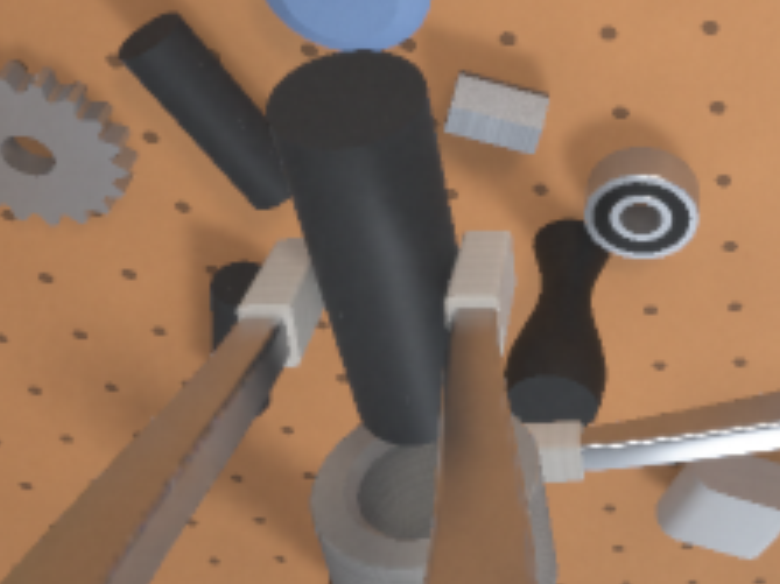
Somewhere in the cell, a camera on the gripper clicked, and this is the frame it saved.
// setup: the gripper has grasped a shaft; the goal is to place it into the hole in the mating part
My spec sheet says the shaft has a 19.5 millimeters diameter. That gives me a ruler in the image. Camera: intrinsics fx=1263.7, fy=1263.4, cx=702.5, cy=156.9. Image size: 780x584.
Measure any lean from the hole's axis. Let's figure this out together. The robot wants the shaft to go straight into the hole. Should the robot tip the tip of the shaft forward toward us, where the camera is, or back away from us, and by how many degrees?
Forward toward us, 10 degrees.

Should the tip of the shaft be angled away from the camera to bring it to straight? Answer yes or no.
no

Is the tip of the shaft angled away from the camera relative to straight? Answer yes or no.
yes

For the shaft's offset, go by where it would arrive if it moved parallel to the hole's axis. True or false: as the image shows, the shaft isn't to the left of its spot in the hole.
True

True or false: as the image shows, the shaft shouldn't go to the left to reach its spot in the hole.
False

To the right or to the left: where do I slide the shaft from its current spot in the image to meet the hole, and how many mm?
To the left, 2.1 mm

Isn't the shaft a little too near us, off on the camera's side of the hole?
No
